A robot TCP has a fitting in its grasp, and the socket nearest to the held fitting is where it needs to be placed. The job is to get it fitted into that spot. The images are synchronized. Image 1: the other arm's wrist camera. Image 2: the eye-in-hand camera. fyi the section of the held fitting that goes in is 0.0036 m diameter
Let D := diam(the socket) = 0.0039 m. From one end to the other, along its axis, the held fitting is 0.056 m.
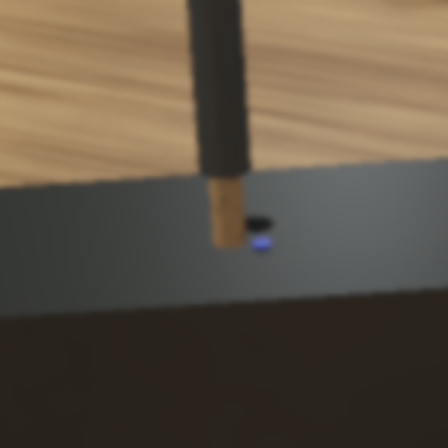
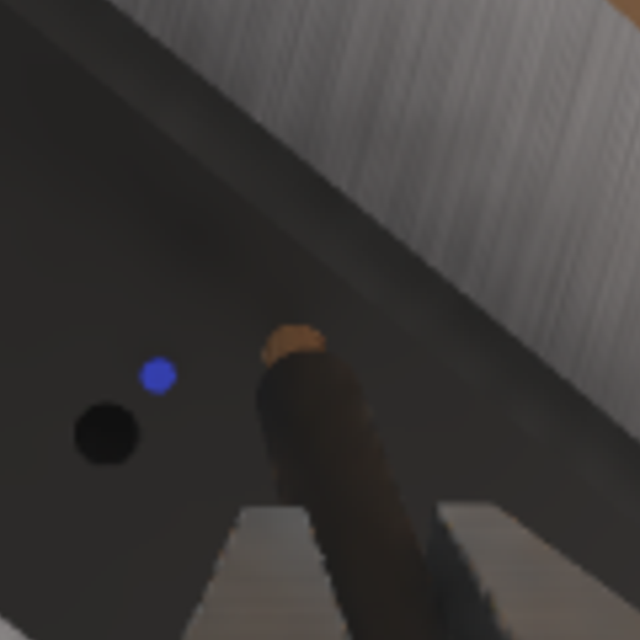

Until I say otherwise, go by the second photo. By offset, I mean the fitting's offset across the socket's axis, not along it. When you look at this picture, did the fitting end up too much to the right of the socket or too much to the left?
right

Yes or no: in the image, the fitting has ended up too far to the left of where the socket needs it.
No

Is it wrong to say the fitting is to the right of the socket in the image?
No

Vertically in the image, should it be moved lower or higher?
Lower

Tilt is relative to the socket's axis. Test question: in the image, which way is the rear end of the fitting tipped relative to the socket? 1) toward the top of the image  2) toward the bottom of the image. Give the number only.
2
